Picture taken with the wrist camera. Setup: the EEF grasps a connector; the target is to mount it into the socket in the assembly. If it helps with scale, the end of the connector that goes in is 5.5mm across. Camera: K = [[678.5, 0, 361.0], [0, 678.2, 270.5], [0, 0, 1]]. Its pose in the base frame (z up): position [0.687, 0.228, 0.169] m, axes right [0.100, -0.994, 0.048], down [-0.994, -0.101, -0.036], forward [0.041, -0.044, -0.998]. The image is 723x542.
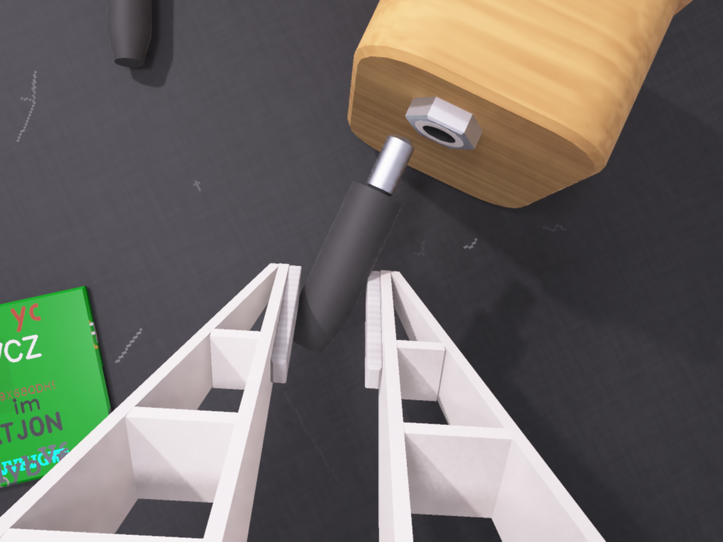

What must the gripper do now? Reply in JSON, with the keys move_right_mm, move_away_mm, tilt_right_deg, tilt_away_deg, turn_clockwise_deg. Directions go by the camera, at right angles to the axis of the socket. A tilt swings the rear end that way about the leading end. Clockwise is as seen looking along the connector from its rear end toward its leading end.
{"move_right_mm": 5.5, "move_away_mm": -6.6, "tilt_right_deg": 0, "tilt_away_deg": -5, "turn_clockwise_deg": 0}
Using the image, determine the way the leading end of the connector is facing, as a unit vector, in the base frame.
[0.94, -0.33, 0.09]
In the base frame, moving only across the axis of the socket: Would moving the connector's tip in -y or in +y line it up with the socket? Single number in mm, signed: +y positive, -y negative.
-5
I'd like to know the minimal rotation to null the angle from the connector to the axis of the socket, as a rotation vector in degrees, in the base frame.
[2, 5, 0]
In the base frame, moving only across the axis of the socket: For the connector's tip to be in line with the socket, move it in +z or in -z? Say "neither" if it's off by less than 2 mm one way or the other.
+z
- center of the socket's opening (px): [439, 134]
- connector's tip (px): [402, 138]
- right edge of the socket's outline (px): [455, 141]
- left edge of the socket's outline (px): [422, 126]
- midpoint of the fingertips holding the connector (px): [334, 277]
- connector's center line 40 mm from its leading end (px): [311, 335]
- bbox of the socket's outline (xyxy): [422, 125, 455, 143]
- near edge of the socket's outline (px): [441, 129]
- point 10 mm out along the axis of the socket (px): [414, 185]
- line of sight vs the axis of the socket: 74°
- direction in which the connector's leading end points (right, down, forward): [0.42, -0.91, -0.03]
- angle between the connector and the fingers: 64°
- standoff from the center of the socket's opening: 2 mm
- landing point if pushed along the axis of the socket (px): [406, 130]
